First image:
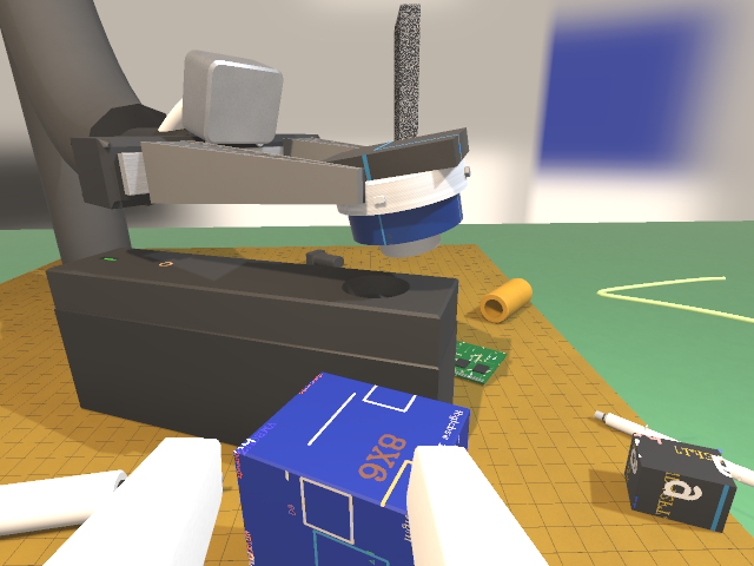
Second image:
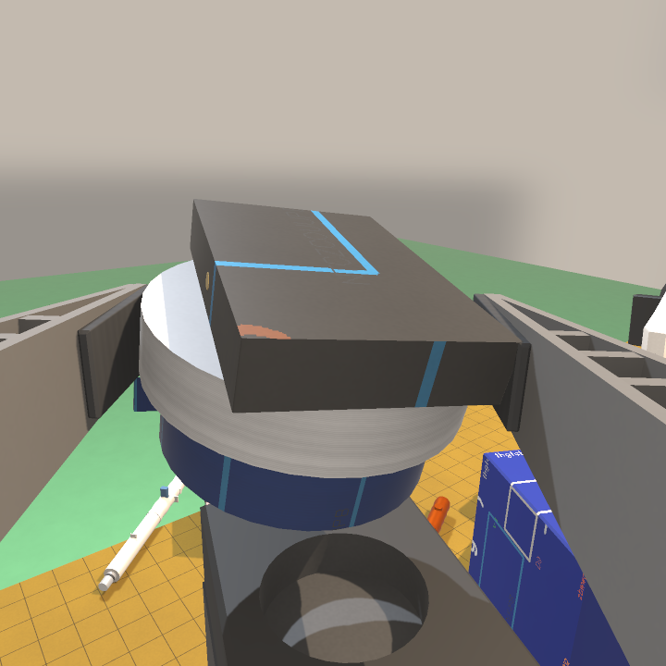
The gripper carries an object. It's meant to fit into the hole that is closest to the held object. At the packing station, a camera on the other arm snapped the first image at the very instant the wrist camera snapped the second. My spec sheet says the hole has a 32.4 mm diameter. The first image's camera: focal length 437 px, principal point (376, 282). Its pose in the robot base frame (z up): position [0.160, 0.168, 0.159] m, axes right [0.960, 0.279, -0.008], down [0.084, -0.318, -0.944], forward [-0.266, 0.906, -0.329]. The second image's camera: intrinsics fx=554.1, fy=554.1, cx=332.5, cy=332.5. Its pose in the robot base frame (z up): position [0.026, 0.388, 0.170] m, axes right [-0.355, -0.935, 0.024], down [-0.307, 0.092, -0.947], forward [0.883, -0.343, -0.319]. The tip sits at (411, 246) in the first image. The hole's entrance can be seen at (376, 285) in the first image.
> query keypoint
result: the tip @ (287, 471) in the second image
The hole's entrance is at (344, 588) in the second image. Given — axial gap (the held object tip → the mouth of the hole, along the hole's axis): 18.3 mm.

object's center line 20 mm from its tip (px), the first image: (403, 204)
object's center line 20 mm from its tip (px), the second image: (303, 387)
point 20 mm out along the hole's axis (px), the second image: (347, 500)
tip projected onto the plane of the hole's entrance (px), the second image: (287, 546)
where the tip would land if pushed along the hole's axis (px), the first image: (410, 284)
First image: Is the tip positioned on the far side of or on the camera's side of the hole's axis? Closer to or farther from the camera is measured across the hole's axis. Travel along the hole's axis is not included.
far side
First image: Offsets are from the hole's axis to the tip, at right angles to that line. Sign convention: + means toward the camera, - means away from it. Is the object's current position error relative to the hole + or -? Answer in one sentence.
The error is -.
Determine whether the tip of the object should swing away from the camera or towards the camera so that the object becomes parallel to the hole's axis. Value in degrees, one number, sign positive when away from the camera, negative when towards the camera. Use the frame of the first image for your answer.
-3.2
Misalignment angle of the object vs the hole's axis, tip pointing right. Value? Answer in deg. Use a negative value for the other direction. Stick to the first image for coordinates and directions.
11.1
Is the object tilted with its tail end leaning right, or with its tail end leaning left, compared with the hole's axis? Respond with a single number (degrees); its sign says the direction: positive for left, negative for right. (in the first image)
11.1
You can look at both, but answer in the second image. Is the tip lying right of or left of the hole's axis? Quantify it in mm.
11.5 mm left
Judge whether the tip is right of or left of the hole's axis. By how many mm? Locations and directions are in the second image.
11.5 mm left
